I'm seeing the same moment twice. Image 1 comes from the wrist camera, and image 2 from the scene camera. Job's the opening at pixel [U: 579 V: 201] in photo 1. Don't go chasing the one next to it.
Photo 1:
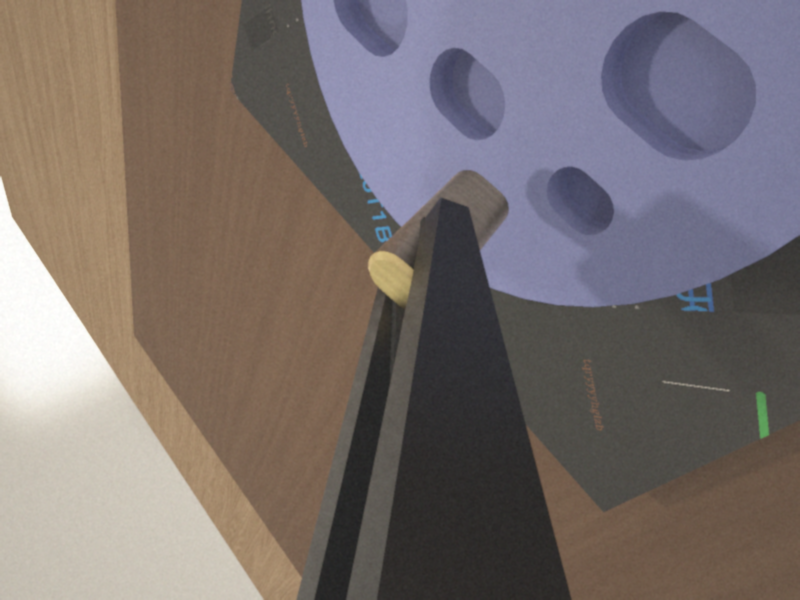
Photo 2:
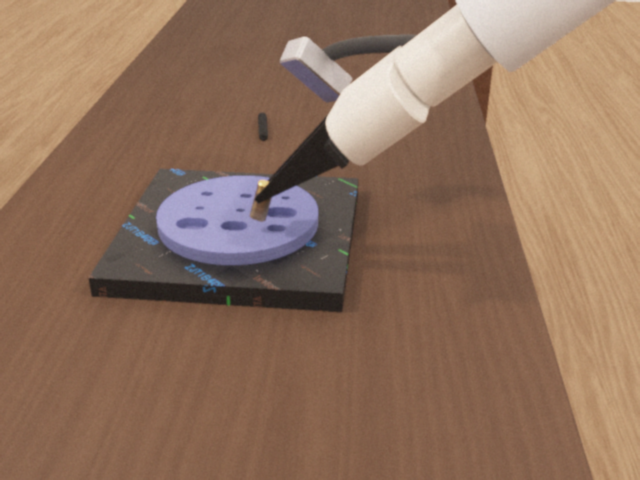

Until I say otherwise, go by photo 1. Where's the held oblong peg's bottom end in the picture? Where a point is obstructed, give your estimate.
[481, 195]
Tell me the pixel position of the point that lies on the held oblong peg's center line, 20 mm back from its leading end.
[439, 242]
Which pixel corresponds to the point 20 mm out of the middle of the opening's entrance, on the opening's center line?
[528, 228]
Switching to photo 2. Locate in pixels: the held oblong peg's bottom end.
[257, 218]
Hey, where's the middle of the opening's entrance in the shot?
[276, 228]
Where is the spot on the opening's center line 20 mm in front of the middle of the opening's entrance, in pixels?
[275, 207]
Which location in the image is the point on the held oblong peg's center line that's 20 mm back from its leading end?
[262, 199]
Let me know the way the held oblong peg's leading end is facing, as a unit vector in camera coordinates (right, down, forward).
[-0.27, 0.80, 0.54]
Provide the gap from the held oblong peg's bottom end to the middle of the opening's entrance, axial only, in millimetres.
13
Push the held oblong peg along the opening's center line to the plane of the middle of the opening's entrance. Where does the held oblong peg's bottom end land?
[257, 231]
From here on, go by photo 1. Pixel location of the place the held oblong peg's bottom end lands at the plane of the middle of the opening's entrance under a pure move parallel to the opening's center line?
[514, 181]
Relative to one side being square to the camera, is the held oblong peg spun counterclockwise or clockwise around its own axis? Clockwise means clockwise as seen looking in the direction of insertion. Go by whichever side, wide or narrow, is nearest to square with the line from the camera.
counterclockwise
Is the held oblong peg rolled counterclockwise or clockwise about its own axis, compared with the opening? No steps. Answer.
clockwise
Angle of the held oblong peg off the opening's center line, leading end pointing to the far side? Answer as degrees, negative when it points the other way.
5
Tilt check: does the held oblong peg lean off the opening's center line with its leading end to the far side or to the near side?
far side
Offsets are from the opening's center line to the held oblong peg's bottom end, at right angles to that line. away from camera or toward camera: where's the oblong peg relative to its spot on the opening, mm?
away from camera, 13 mm
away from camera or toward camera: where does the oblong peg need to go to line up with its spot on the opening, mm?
toward camera, 13 mm
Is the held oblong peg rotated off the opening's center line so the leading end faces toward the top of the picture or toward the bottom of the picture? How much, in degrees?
15° up
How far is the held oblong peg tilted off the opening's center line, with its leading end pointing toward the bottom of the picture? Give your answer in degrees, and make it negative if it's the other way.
-15
